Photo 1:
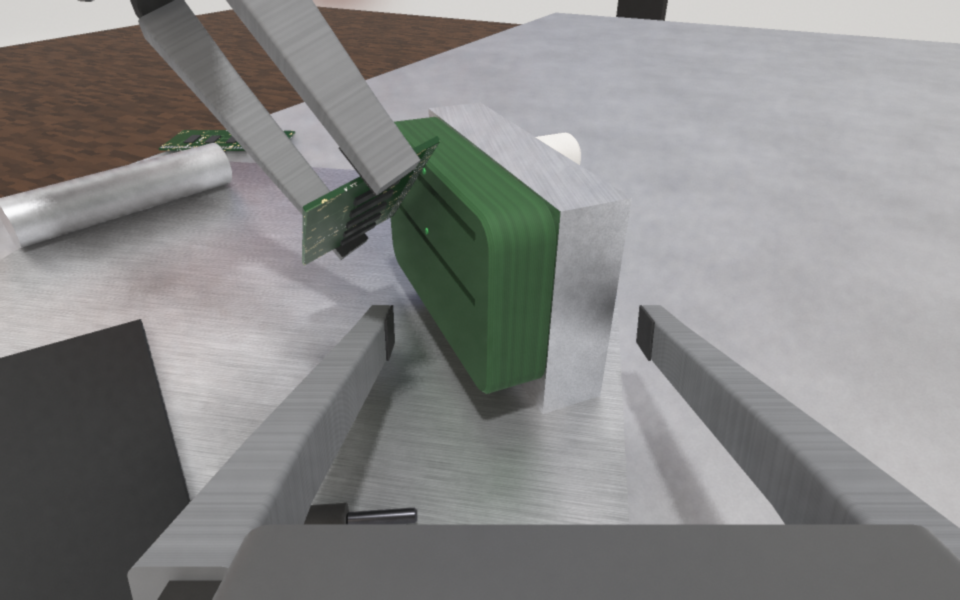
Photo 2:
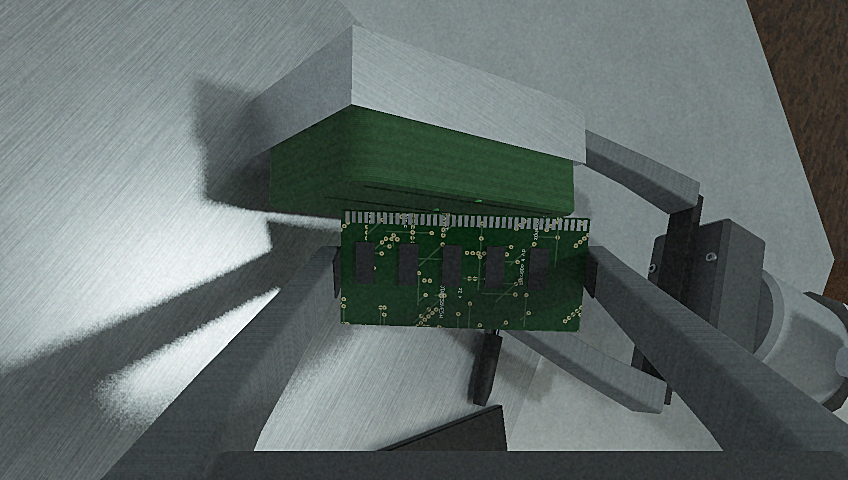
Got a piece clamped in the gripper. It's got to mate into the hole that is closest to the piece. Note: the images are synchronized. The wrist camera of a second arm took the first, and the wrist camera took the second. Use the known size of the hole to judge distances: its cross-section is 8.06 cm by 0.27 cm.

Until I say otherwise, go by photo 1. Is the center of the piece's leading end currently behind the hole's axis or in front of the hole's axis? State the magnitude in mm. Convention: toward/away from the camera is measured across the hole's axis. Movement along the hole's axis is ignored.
Behind, 1 mm
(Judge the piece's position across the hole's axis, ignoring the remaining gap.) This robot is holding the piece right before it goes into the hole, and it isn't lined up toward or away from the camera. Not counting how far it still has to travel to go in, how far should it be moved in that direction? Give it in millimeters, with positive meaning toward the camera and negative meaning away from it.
+1 mm
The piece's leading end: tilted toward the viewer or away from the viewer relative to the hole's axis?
Away
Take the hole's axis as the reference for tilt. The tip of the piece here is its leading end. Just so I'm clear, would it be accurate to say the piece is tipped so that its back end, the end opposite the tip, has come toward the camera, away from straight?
Yes
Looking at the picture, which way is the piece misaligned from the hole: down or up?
Up
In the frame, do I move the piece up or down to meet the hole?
down
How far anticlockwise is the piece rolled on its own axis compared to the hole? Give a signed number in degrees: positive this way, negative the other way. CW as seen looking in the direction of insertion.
38
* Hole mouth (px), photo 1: (425, 183)
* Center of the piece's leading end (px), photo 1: (411, 183)
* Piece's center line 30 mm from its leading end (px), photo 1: (328, 228)
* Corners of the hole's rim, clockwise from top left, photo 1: (389, 141), (474, 232), (474, 241), (389, 148)
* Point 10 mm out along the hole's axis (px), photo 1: (394, 188)
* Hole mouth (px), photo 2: (469, 202)
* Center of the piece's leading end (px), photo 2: (465, 214)
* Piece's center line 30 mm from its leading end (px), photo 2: (461, 303)
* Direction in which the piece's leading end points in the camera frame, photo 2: [0.04, -0.98, -0.21]
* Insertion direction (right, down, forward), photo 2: [0.00, -0.99, 0.11]
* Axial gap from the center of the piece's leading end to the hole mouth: 4 mm
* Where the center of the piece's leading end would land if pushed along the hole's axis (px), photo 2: (465, 201)
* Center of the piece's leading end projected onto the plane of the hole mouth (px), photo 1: (423, 181)
